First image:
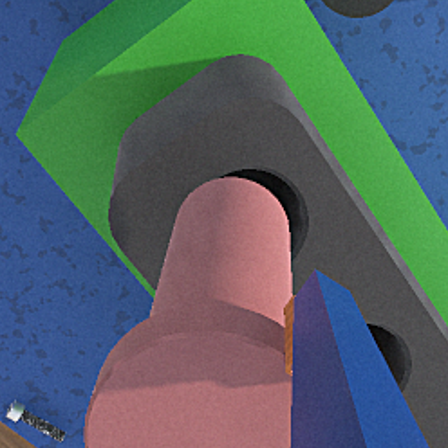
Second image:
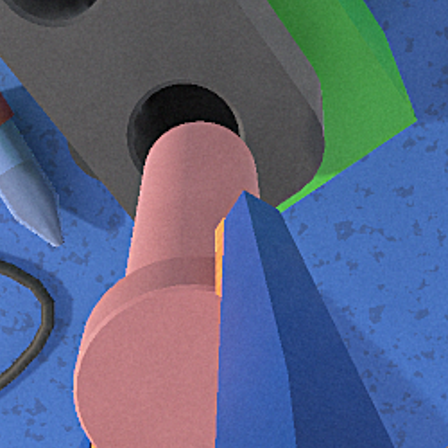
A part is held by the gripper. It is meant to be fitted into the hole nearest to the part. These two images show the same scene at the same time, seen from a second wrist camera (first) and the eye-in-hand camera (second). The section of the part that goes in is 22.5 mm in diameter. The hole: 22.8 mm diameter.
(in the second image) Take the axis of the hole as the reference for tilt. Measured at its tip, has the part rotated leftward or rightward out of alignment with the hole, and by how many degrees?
Leftward, 5°

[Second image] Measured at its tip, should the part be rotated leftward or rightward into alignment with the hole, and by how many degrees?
Rightward, 5°

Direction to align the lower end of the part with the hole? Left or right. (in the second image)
left
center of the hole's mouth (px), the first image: [249, 224]
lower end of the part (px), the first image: [232, 234]
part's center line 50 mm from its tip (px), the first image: [220, 340]
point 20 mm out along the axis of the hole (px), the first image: [256, 259]
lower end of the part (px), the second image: [200, 177]
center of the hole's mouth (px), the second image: [185, 139]
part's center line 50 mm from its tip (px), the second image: [197, 287]
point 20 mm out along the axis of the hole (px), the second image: [174, 168]
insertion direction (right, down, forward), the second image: [0.07, -0.46, 0.88]
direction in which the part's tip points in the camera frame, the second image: [-0.01, -0.49, 0.87]
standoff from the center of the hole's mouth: 15 mm
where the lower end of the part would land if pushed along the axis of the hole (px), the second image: [206, 155]
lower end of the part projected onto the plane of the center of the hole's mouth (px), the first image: [228, 208]
